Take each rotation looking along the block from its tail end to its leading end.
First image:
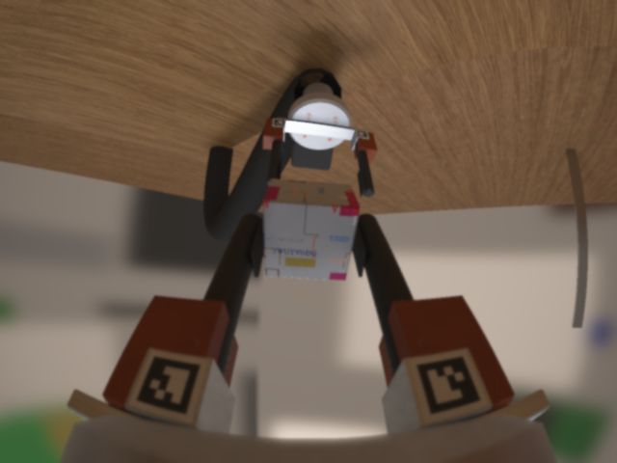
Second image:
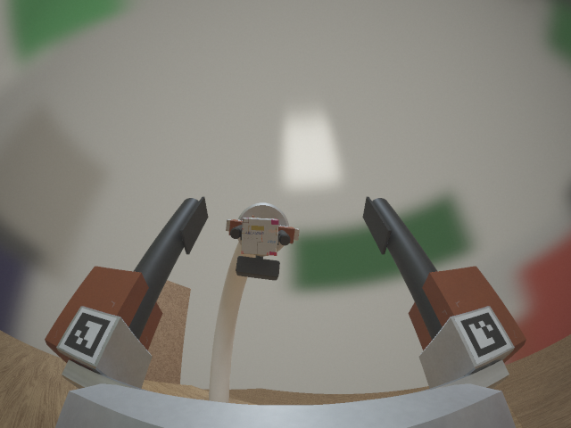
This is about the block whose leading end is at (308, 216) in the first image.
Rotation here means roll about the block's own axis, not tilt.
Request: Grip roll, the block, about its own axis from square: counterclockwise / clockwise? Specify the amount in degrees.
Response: Clockwise, 4 degrees
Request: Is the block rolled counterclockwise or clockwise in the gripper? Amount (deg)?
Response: Clockwise, 4 degrees
